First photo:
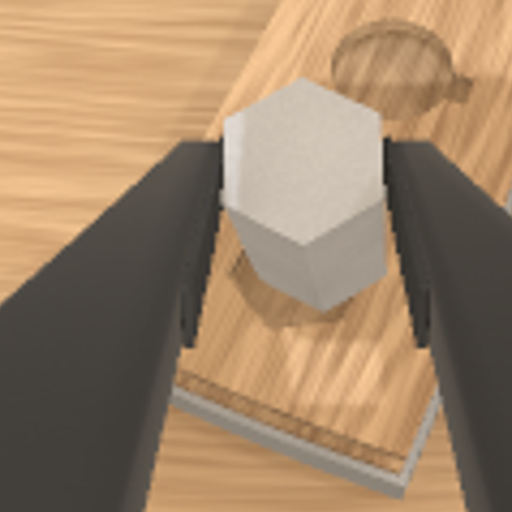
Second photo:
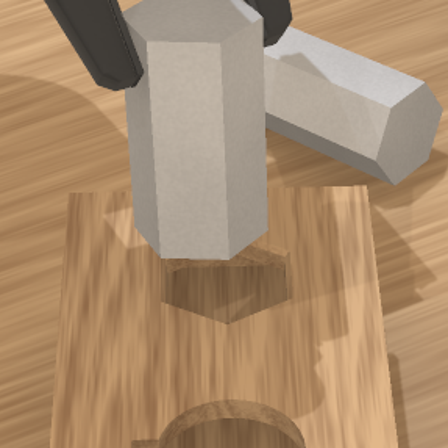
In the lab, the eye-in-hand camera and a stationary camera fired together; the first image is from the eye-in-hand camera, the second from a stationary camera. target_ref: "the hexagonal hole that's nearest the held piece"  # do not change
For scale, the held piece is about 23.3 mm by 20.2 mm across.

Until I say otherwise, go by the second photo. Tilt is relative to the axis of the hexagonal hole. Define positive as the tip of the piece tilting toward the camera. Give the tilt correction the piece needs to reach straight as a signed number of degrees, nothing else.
-7

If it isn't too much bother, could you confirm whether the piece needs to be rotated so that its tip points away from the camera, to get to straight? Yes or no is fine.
Yes

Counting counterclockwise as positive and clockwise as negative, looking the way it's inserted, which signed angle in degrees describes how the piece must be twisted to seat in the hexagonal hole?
-24°

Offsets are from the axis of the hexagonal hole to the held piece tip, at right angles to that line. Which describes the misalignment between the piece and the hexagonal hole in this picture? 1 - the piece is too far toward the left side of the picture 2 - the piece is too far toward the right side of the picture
1
